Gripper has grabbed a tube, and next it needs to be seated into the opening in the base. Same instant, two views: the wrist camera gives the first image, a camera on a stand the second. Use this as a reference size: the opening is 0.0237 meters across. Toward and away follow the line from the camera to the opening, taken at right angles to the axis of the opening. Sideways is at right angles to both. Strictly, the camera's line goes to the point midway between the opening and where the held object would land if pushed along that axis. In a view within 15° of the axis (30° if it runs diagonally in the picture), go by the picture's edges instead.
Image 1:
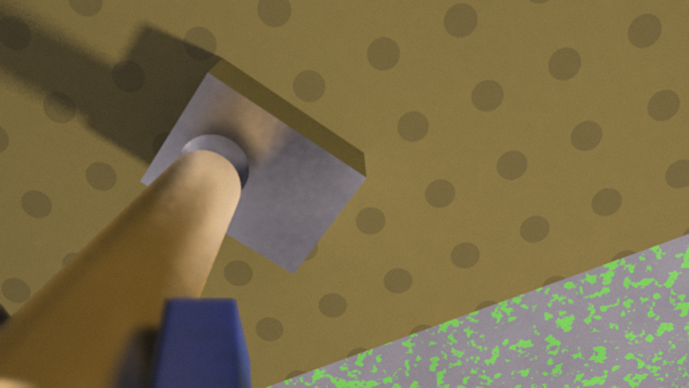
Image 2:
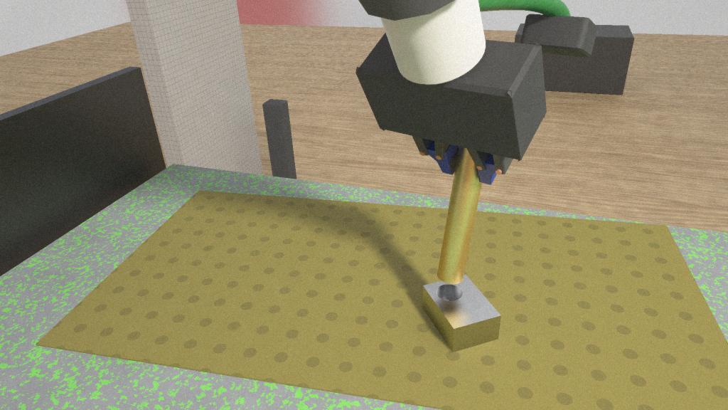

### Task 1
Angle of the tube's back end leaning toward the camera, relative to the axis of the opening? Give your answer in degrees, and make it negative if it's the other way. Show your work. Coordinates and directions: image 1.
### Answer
Tip at (202, 187)
50 mm back along its center line: (169, 236)
If it were straight, that would be at (159, 264)
The difference has a component of 27.5 px toward the camera
At about 3.78 px/mm, that's 27.5 / 3.78 = 7.3 mm
Its back end leans asin(7.3 / 50) = 8° that way, so its tip points away from the camera
Final answer: 8
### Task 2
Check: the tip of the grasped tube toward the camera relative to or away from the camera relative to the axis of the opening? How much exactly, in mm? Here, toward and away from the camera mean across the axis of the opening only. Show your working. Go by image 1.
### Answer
Image 1: tip at (202, 187), opening at (213, 168)
Image 2: tip at (450, 276), opening at (449, 292)
Let g be the gap along the axis, d the offset away from image 1's camera, and s the offset to the right in image 1
s ≈ 0.0 mm
In image 1 it looks 6.6 mm out along the axis: 0.38 g + 0.92 d = 6.6
In image 2 it looks 13.8 mm out along the axis: 0.78 g - 0.34 d - 0.53 s = 13.8
Solving: g = 17.6 mm, d = -0.1 mm
Final answer: toward, 0.1 mm
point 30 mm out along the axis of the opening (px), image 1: (193, 203)
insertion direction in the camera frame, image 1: [0.00, -0.37, 0.93]
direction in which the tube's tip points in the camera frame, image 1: [-0.06, -0.24, 0.97]
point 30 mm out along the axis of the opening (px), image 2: (450, 265)
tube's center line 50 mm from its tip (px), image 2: (459, 227)
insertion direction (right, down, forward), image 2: [0.04, 0.87, 0.49]
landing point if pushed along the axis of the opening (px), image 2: (449, 292)
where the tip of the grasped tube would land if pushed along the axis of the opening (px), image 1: (213, 168)
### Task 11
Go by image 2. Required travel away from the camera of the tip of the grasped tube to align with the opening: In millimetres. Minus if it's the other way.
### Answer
-0.1
